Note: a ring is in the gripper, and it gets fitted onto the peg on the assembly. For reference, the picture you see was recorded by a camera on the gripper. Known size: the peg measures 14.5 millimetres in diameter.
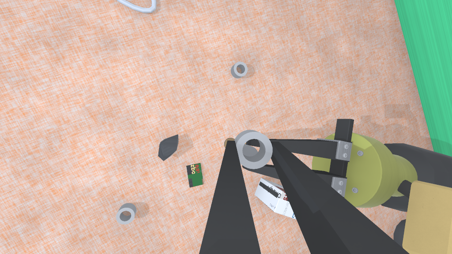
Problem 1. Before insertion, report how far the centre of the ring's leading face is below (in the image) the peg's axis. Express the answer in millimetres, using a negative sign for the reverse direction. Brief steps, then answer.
Leading end at x=249, y=146, peg at x=249, y=155
Gap along the axis ≈ 1.4 mm
Pushed straight on, it lands at x=249, y=146
Its miss has a component of 9.7 px toward the top of the picture
Scale that way ≈ 1.36 px/mm
Offset = 9.7 / 1.36 = 7.1 mm
Answer: -7.1
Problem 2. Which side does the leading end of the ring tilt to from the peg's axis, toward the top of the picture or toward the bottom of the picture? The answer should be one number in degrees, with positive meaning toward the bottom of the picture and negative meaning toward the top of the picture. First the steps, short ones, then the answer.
Leading end at x=249, y=146
10 mm back along its center line: x=252, y=148
If it were straight, that would be at x=252, y=147
The difference has a component of 1.4 px toward the bottom of the picture
At about 1.48 px/mm, that's 1.4 / 1.48 = 0.9 mm
Its tail end leans asin(0.9 / 10) = 5° that way, so its leading end points toward the top of the picture
Answer: -5
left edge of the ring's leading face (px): x=233, y=146
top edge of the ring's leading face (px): x=249, y=129
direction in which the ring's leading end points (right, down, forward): [-0.04, -0.06, 1.00]
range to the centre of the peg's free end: 14.5 cm
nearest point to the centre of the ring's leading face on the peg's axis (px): x=249, y=156
